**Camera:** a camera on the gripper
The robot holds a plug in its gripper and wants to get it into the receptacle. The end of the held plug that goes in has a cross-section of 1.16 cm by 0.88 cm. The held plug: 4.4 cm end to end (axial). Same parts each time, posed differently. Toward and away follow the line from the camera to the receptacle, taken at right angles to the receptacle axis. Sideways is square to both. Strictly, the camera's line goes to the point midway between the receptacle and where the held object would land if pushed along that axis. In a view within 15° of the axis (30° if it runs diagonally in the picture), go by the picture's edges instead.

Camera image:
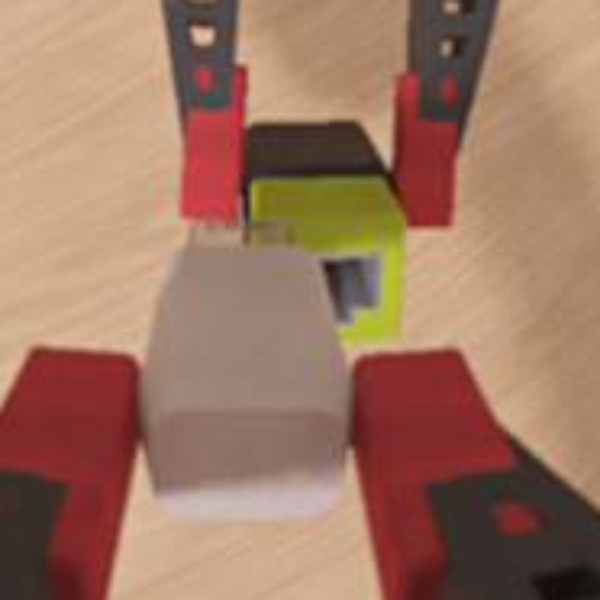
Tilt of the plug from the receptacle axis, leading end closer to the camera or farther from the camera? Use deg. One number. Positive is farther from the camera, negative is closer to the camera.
+1
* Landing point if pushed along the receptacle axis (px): [240, 227]

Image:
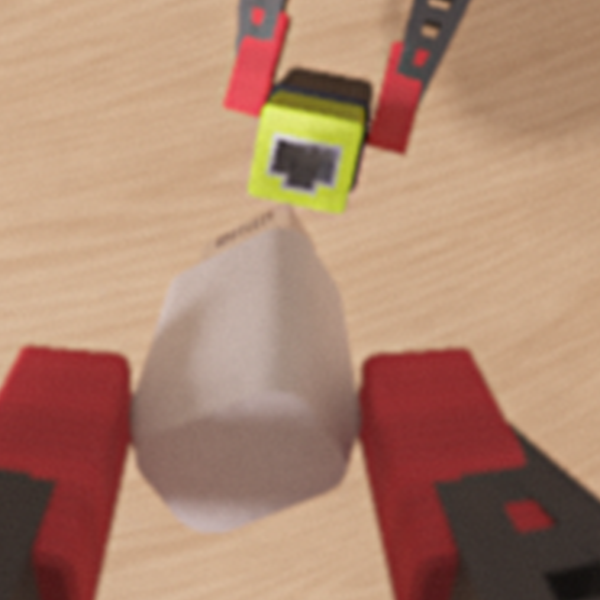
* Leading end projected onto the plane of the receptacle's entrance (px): [309, 134]

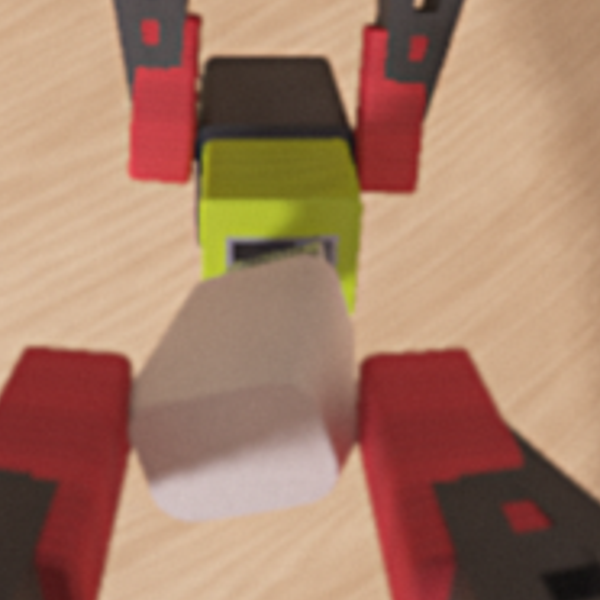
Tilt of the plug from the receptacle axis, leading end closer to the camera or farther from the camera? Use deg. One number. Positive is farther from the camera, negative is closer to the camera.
+20
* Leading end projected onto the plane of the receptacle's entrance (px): [280, 265]

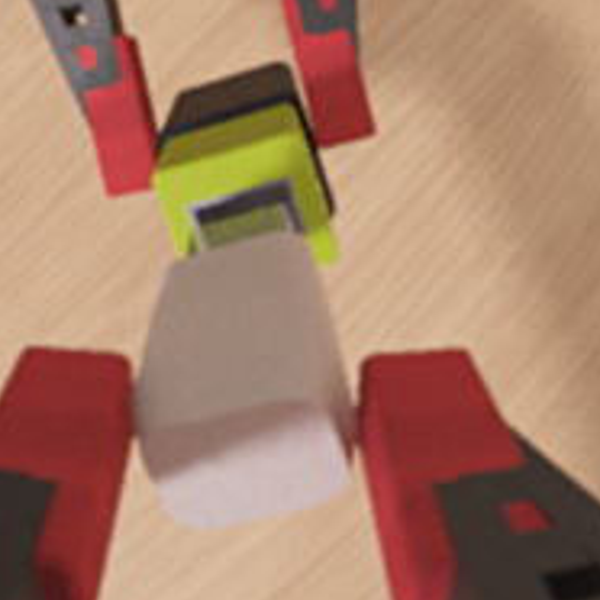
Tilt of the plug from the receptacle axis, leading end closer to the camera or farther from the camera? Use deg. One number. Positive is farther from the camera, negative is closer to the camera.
0
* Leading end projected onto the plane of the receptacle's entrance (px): [245, 222]

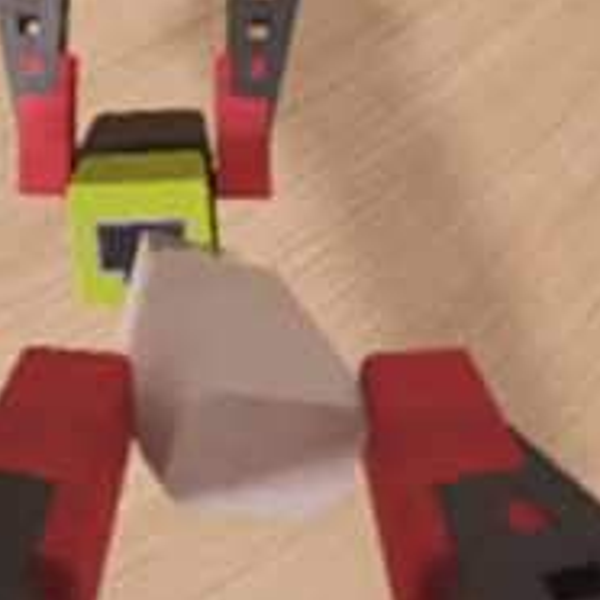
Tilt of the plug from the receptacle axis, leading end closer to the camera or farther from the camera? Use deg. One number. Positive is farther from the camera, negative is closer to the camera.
+3
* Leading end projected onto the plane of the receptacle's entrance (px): [183, 220]

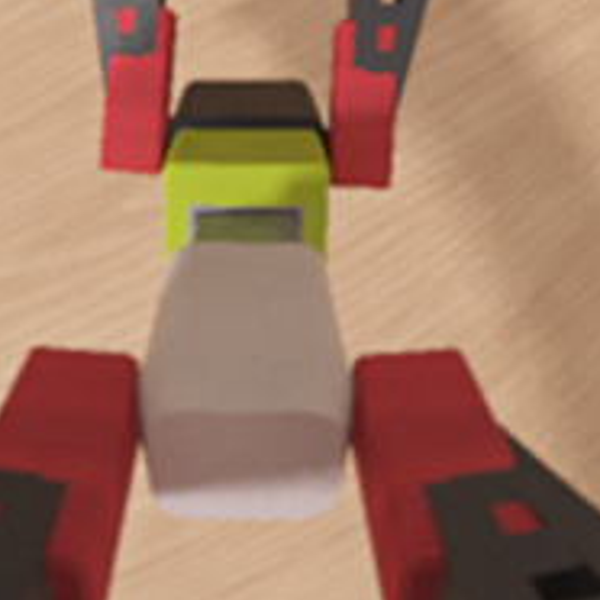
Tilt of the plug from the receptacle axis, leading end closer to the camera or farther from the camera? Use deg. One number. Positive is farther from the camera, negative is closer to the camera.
0
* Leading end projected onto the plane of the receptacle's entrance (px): [246, 239]

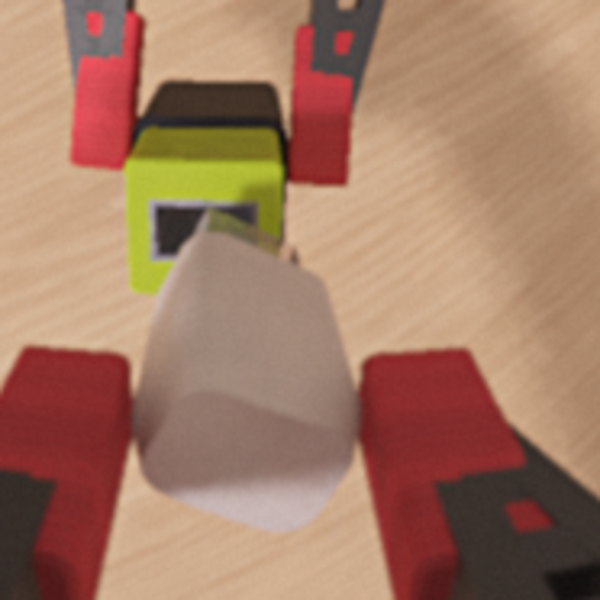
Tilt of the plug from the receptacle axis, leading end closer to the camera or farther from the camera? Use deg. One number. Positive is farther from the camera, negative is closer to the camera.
+2
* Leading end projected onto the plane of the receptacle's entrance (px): [240, 232]

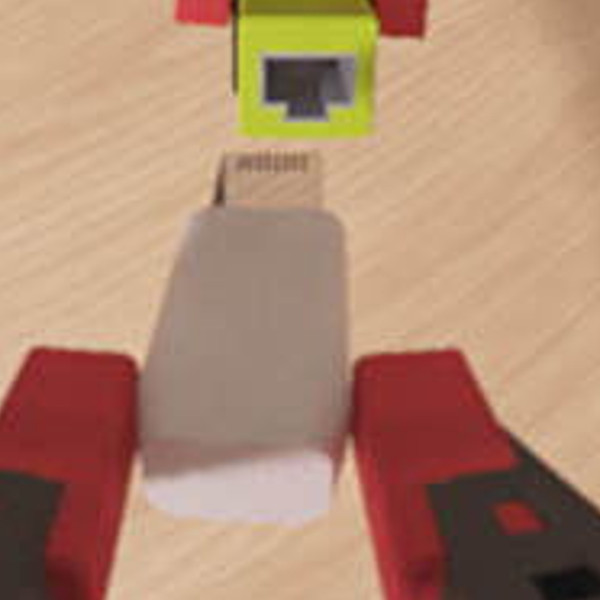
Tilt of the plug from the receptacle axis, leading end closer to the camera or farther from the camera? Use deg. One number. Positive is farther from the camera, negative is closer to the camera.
-2
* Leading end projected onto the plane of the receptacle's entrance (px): [271, 96]
